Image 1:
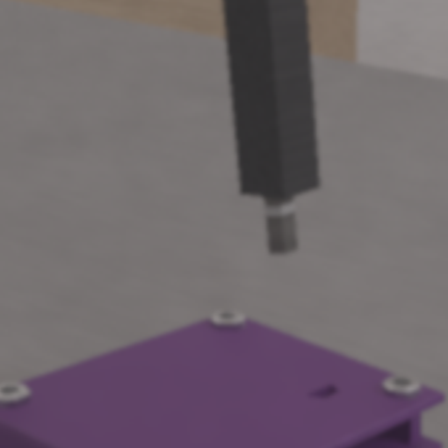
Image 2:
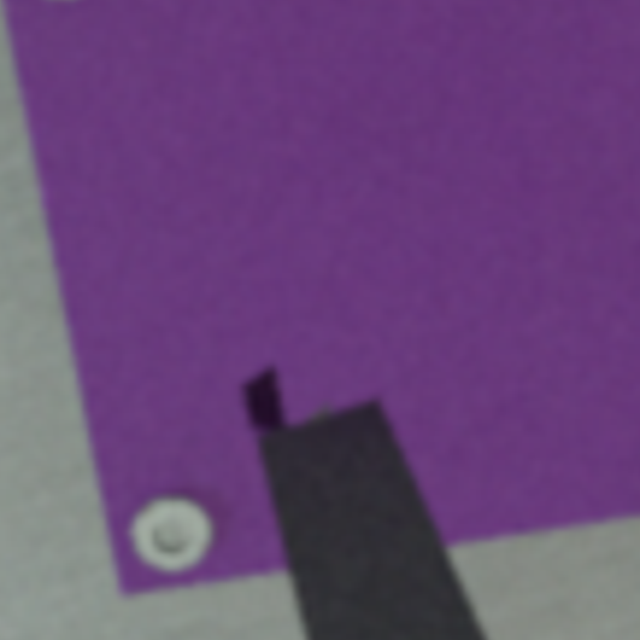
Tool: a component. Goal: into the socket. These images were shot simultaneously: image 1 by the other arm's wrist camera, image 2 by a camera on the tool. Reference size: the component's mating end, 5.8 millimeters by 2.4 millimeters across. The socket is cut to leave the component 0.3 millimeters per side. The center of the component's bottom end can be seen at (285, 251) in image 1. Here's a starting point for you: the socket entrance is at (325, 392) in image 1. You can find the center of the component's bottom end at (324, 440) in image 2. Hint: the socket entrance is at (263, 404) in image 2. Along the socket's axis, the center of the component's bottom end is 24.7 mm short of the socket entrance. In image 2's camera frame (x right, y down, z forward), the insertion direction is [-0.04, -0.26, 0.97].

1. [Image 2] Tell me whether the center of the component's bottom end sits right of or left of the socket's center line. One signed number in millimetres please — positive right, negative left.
5
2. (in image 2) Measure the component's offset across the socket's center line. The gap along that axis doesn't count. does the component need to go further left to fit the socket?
yes
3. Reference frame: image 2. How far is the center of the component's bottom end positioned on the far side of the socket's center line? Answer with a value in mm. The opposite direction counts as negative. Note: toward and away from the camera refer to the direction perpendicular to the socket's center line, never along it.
-5
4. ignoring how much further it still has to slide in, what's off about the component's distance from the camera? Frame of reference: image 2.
it's too close
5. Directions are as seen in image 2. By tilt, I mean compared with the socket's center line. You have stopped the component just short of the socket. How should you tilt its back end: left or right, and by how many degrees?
Left, 6°
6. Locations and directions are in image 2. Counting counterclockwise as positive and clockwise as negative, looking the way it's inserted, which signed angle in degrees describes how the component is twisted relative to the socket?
8°
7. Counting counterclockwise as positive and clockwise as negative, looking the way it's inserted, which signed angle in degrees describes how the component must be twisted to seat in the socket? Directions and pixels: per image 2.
-8°
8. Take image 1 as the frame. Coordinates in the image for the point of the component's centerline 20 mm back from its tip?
(275, 128)
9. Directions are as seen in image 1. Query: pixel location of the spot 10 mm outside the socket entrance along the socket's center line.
(325, 338)
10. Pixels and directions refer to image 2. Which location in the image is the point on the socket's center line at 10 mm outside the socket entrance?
(260, 440)
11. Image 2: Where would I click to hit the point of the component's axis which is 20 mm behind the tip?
(352, 524)
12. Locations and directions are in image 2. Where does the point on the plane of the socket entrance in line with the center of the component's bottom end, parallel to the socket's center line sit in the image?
(325, 353)
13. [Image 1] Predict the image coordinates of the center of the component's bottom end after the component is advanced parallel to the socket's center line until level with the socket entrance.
(286, 388)
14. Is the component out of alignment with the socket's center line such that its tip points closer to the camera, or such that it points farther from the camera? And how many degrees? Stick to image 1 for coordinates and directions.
4° closer
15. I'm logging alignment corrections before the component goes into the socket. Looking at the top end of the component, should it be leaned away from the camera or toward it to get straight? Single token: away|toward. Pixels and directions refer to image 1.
toward
